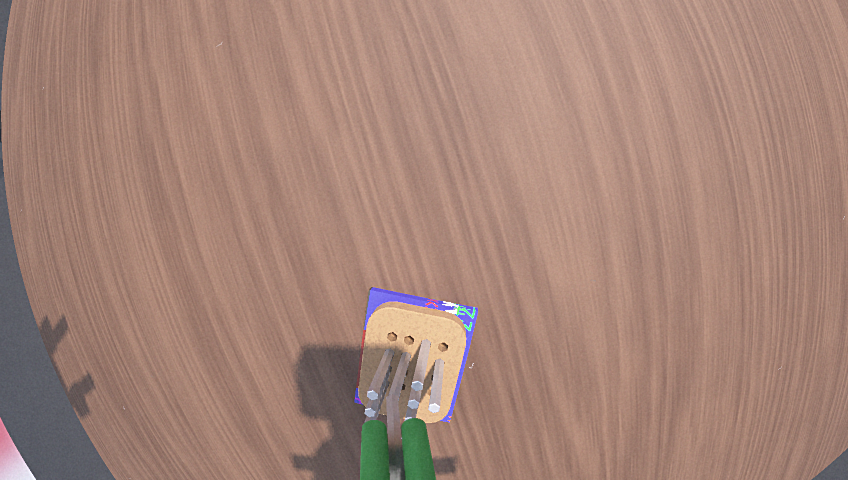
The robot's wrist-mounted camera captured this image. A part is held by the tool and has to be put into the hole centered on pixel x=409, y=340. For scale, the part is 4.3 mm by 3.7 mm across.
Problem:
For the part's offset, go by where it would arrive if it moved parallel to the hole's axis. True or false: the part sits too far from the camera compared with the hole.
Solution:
True

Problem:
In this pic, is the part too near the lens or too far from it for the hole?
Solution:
Too far

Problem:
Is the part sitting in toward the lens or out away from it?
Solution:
out

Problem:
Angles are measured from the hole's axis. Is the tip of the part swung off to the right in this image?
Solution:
No.

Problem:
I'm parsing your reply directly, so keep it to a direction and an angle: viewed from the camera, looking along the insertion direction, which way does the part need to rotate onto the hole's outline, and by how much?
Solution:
clockwise 11°
